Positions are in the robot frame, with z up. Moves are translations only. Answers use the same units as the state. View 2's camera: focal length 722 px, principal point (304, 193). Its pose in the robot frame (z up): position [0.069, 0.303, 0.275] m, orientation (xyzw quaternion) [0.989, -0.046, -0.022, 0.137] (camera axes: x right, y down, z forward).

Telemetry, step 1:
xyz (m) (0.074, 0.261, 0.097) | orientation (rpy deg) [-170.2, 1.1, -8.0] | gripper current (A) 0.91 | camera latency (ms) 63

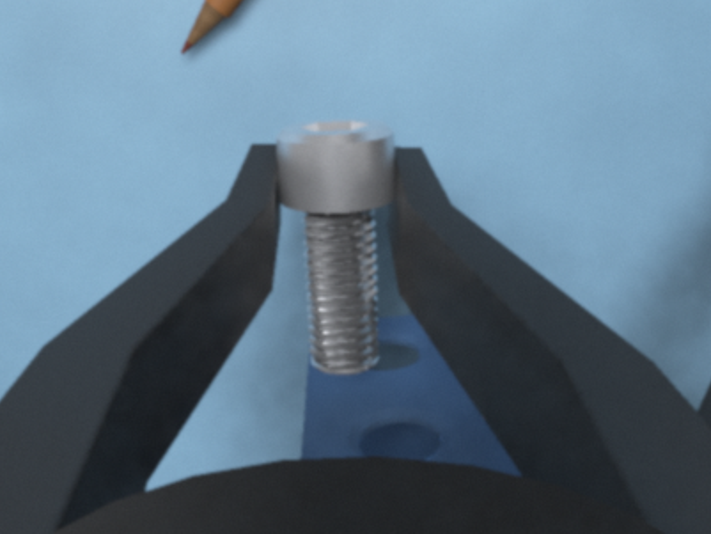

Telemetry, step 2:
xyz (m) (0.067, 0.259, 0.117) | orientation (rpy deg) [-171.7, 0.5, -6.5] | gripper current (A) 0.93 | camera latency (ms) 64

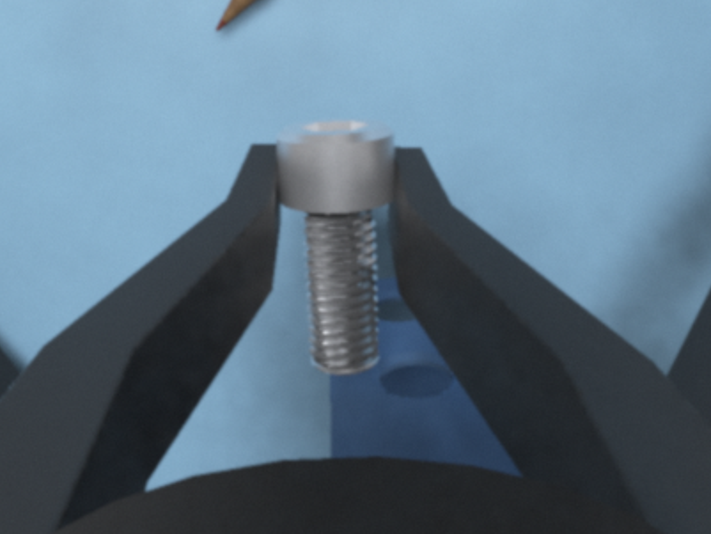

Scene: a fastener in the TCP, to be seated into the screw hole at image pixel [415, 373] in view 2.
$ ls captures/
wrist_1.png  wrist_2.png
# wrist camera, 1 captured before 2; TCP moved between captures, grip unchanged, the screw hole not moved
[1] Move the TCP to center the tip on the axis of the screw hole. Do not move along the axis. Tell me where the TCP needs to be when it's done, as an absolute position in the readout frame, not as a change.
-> (0.083, 0.259, 0.114)
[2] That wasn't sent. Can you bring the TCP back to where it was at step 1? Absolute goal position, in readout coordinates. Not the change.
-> (0.074, 0.261, 0.097)
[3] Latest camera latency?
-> 64 ms
